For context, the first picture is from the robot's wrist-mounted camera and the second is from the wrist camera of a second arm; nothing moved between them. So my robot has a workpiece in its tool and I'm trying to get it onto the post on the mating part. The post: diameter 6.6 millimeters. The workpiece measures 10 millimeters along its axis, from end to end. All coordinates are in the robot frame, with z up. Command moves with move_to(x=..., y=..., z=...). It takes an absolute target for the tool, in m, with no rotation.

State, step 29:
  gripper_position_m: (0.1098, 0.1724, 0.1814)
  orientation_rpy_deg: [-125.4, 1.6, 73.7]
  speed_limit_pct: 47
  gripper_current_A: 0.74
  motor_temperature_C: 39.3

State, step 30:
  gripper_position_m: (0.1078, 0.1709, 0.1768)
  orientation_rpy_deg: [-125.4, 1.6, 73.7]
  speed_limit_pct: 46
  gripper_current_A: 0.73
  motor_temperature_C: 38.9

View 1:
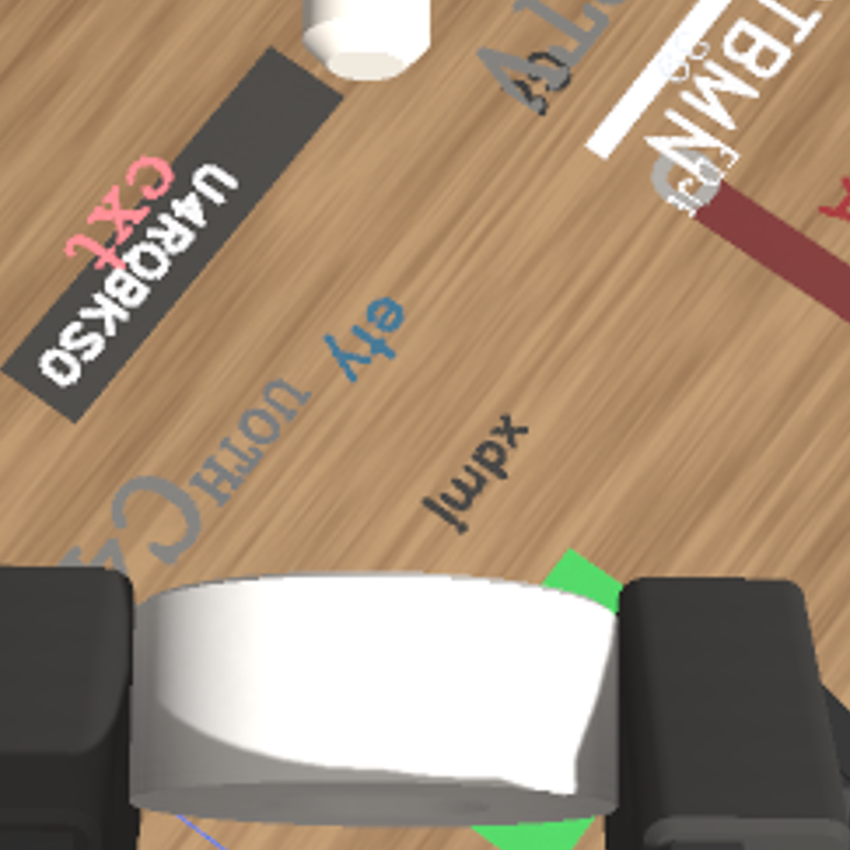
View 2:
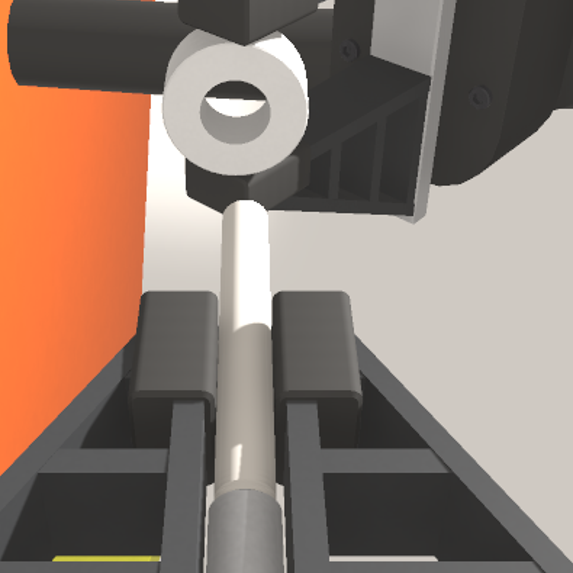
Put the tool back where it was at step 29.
move_to(x=0.1098, y=0.1724, z=0.1814)
